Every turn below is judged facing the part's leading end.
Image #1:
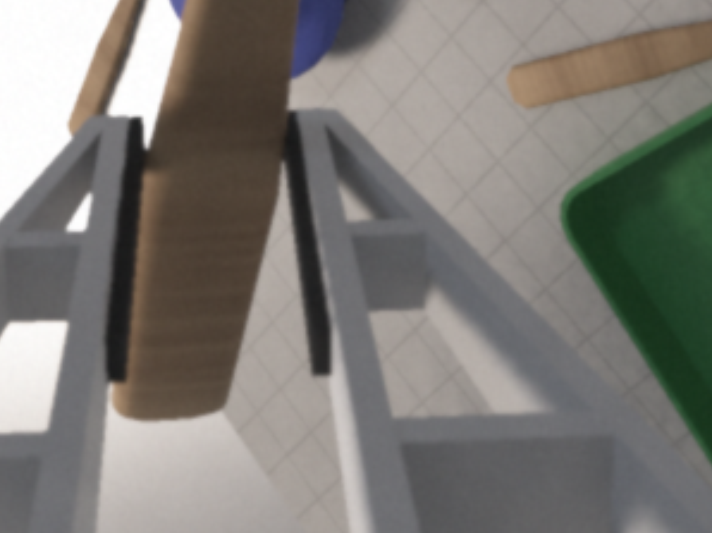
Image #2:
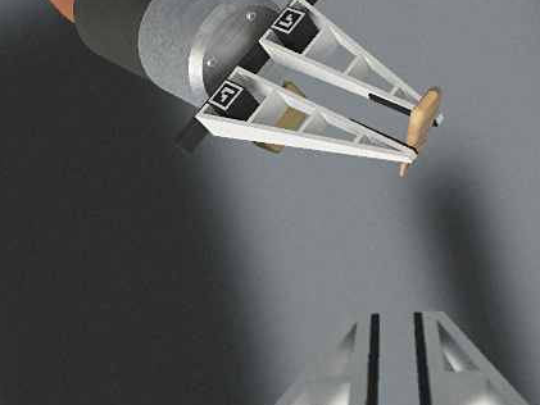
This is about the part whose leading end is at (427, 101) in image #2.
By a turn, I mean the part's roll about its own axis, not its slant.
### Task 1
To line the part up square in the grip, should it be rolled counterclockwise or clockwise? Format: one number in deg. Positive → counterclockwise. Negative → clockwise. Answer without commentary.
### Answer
5

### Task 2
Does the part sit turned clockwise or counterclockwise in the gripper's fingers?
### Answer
clockwise
